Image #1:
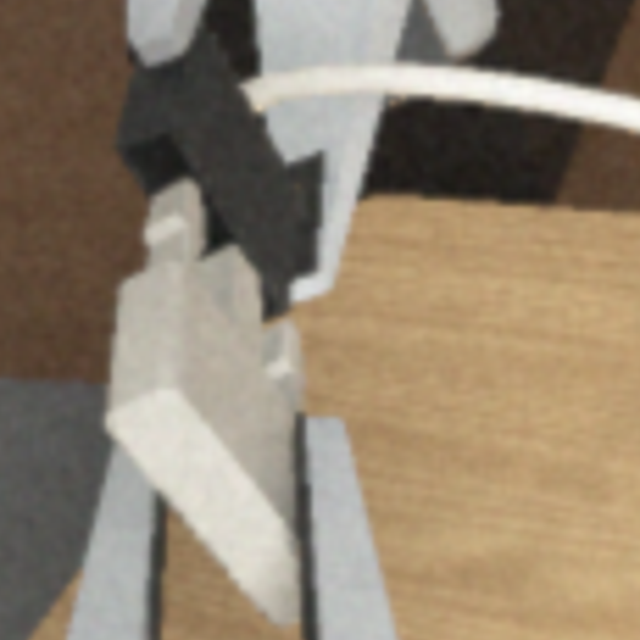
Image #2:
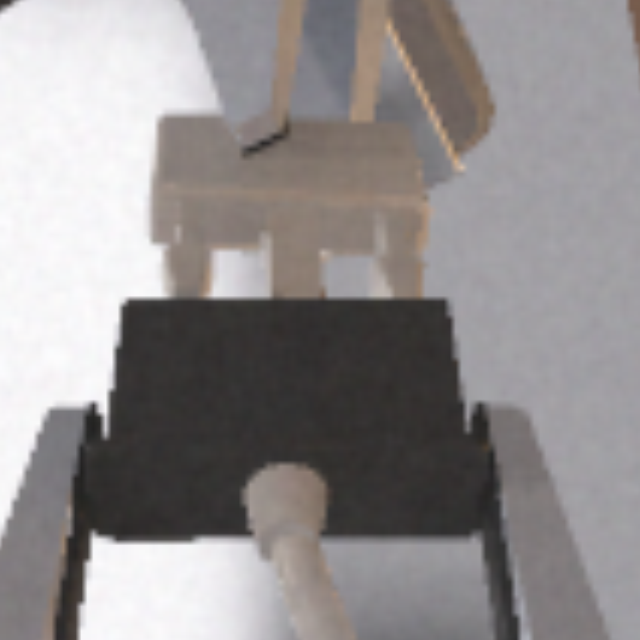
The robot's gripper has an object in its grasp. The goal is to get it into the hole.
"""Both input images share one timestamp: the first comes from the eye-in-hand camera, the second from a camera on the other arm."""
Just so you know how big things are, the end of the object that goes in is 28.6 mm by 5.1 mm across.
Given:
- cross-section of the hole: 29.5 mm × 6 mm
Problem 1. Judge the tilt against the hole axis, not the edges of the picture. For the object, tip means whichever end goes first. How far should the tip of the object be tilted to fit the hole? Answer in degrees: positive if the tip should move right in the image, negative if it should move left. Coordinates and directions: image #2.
-2°

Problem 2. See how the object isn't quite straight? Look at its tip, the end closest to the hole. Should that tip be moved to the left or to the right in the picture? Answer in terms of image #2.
Left

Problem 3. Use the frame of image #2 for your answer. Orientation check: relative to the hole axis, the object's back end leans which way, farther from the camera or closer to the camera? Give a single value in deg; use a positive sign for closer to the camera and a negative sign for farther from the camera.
-6

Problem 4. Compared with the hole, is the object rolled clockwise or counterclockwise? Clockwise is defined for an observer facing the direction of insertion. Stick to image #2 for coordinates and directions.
counterclockwise

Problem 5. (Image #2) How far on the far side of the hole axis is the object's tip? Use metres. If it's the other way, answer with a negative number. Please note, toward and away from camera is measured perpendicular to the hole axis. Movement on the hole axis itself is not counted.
+0.0035

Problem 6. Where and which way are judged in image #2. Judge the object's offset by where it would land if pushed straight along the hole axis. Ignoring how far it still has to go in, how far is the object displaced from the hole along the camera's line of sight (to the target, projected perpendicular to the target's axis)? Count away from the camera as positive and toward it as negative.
+3.5 mm

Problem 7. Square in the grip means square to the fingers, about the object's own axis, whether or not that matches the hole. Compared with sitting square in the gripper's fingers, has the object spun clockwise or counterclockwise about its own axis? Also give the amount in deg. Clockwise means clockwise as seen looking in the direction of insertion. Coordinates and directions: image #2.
31 degrees counterclockwise
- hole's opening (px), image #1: (205, 233)
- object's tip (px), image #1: (228, 268)
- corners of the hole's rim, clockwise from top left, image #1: (124, 149), (168, 131), (279, 311), (238, 325)
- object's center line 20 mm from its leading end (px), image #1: (228, 369)
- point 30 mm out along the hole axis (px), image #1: (178, 396)
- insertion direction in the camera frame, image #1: [0.07, -0.66, 0.75]
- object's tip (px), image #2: (296, 315)
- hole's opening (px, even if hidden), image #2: (285, 332)
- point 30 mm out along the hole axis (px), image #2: (284, 175)
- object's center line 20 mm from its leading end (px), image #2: (289, 229)
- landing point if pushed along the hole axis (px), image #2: (296, 360)
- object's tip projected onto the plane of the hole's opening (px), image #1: (234, 231)

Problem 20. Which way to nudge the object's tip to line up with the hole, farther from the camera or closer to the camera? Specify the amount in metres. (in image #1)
0.0010 m farther

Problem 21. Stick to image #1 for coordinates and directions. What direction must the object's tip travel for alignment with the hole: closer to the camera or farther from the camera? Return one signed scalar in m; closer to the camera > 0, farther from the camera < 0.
-0.0010

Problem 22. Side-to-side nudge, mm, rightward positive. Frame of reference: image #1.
-3.5 mm

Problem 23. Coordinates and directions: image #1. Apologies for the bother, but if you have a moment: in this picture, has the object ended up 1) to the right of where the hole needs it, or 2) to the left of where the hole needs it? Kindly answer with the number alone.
1
